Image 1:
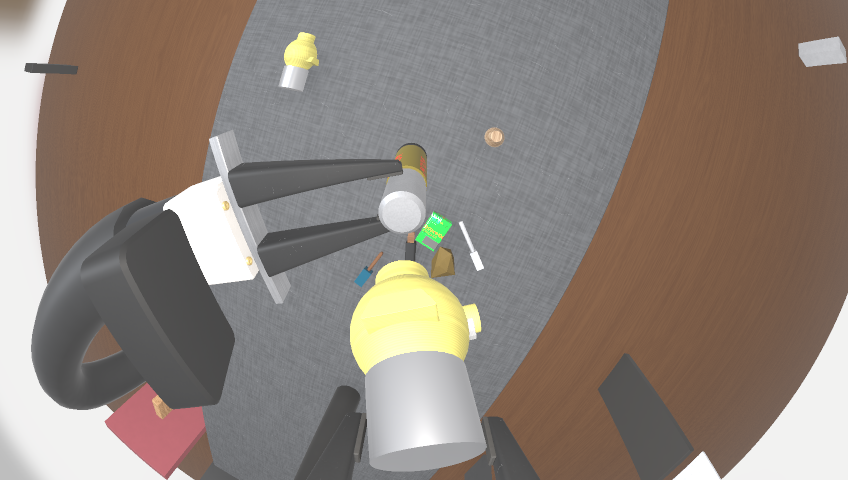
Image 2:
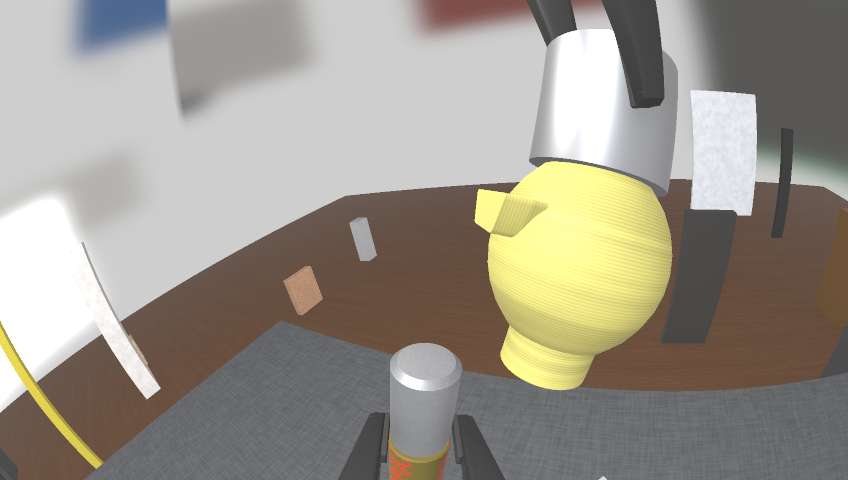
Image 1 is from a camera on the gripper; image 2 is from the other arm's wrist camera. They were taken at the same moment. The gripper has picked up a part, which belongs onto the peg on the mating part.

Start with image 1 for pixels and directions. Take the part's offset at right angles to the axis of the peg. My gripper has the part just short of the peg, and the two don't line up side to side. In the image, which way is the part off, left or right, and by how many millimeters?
Right, 4.0 mm

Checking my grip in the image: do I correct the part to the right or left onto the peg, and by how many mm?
Left, 4.0 mm

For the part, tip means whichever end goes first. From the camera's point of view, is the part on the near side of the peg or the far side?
The far side.

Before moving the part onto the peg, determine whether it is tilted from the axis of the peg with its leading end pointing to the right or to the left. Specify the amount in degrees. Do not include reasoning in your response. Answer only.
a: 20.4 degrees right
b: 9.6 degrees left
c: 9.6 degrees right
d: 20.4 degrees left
b

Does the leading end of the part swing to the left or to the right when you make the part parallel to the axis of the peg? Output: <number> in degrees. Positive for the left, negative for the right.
-9.6

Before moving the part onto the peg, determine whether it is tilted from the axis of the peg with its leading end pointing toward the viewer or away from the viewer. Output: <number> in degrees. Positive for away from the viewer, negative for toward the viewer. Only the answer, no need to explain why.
-5.8

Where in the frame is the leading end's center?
(402, 280)

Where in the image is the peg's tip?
(401, 215)

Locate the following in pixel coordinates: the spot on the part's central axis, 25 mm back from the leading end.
(407, 322)

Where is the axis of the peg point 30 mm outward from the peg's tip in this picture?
(395, 253)

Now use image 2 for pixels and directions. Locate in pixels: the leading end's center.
(542, 364)

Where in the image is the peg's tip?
(426, 360)

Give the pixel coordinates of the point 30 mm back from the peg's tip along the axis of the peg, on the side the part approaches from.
(434, 260)

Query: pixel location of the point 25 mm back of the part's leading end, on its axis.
(572, 279)

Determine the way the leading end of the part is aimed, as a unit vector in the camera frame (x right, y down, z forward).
[-0.20, 0.96, 0.18]

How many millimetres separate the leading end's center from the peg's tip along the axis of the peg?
2.5 mm

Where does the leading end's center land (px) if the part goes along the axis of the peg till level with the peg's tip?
(540, 371)

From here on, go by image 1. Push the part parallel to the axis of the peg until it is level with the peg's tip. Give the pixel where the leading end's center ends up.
(402, 277)

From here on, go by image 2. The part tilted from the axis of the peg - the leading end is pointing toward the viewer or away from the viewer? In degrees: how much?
9.7 degrees toward

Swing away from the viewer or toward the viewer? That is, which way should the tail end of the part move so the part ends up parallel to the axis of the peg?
Toward
